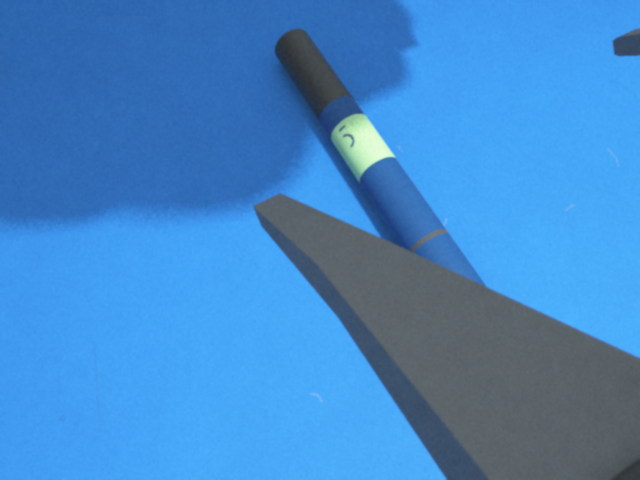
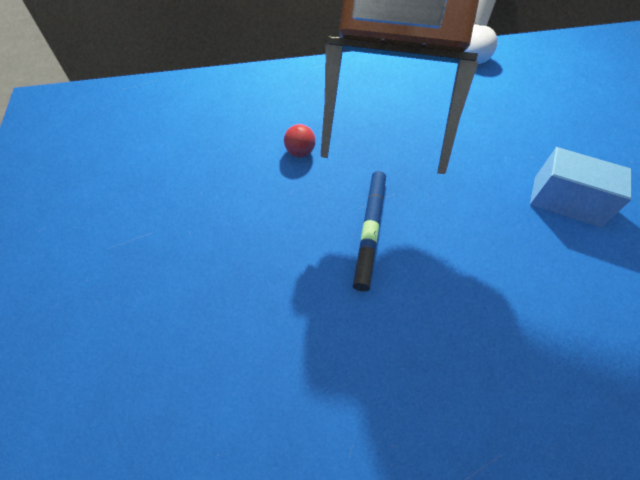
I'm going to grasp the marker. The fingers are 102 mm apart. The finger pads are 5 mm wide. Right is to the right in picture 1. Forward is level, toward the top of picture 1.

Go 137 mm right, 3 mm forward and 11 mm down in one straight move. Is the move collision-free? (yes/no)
yes
